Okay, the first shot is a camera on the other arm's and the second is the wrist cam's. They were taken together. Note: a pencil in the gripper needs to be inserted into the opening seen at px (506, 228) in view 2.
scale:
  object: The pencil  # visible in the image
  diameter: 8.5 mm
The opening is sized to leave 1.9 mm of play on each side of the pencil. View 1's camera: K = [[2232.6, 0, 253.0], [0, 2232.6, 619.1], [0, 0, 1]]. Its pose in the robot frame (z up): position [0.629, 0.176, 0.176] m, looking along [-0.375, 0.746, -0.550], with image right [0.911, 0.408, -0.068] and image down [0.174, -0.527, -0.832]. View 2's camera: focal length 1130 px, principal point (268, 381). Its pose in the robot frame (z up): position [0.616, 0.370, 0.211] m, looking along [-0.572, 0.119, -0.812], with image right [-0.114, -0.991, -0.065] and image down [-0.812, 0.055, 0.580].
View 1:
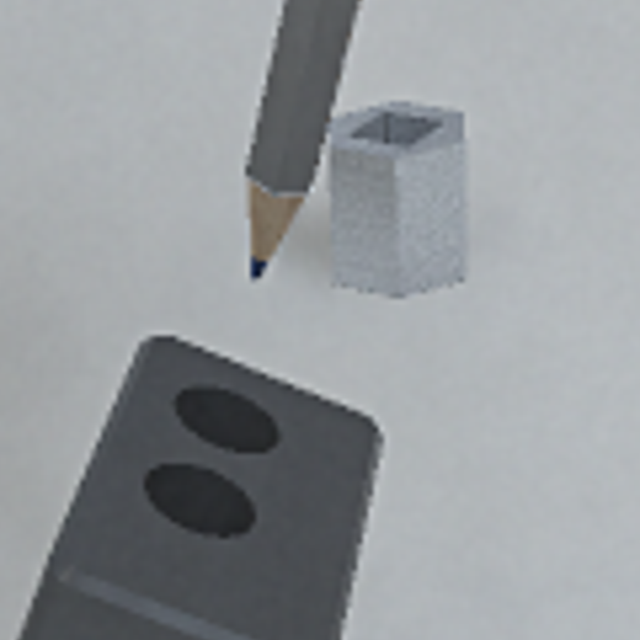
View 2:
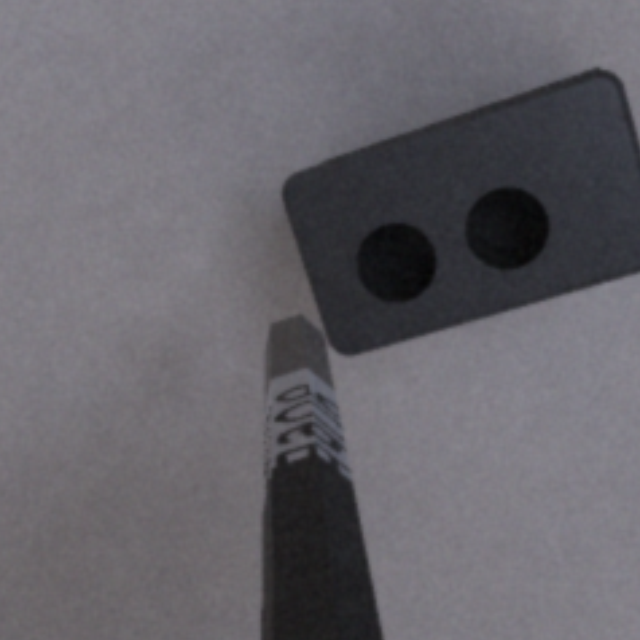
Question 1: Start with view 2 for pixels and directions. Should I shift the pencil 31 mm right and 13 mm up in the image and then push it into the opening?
Not yet. Swing the pencil's rear end 12 degrees left and 3 degrees up in the image, pivoting on its leading end. Then make that move, and slide it straight in.
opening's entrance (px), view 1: (200, 499)
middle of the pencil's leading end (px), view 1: (255, 278)
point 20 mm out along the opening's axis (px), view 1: (266, 342)
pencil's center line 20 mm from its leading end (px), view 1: (290, 133)
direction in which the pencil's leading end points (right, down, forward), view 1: [-0.19, 0.67, 0.71]
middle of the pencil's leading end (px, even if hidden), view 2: (292, 319)
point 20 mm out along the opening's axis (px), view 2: (505, 242)
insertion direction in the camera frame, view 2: [0.21, -0.22, 0.95]
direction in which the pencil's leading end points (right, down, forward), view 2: [0.00, -0.28, 0.96]
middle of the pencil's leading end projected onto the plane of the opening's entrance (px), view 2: (303, 309)
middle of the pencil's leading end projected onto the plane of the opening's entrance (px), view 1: (228, 344)
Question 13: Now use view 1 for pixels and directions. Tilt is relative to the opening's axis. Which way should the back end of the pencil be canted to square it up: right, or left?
It should be canted right.
